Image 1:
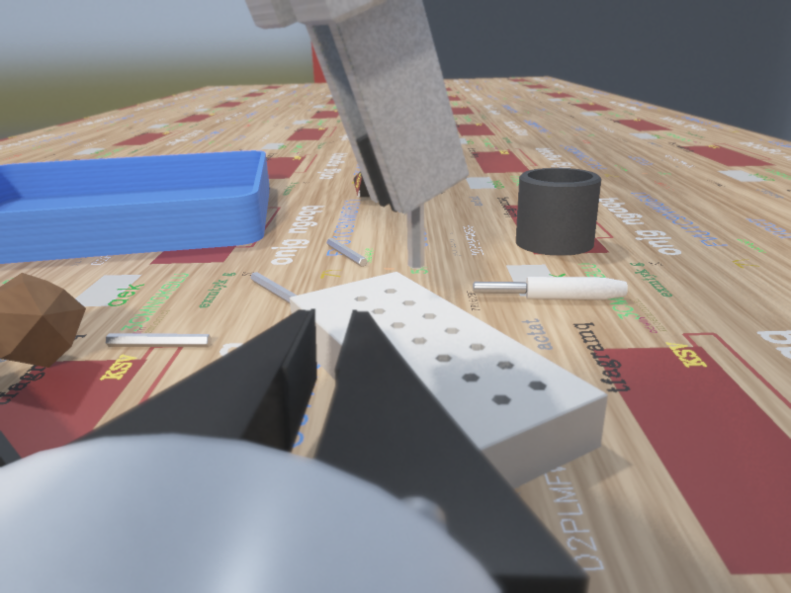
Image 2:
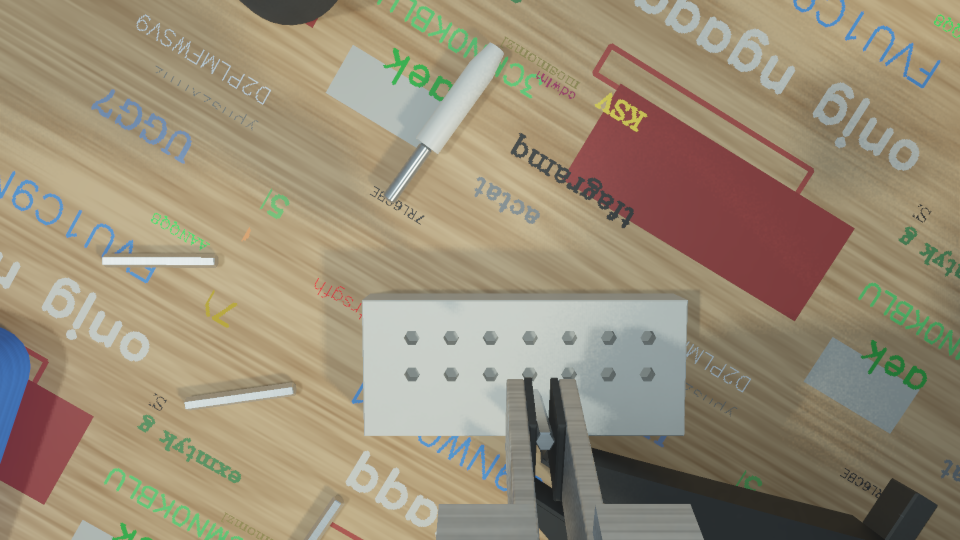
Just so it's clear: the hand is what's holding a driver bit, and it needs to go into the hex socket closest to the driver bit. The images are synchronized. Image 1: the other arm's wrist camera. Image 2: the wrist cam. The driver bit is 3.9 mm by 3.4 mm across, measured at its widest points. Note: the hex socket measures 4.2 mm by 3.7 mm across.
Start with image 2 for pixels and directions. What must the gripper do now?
It's lined up and straight, so push it straight in.
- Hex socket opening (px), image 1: (419, 340)
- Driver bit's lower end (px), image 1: (416, 266)
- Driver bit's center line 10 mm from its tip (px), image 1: (415, 224)
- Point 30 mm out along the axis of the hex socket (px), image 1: (417, 222)
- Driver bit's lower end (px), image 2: (533, 396)
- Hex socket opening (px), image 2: (529, 374)
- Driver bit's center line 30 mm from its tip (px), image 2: (544, 440)
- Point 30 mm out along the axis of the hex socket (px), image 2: (539, 408)
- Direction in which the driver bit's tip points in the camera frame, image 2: [0.00, -0.09, 1.00]
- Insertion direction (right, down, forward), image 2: [0.00, -0.09, 1.00]
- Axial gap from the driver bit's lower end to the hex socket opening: 19.4 mm
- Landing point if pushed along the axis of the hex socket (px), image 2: (527, 375)
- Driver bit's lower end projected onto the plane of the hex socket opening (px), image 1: (417, 340)

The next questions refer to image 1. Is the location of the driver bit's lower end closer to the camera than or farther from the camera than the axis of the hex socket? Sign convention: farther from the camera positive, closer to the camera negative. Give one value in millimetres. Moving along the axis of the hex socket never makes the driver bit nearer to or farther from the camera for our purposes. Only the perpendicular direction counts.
0.3
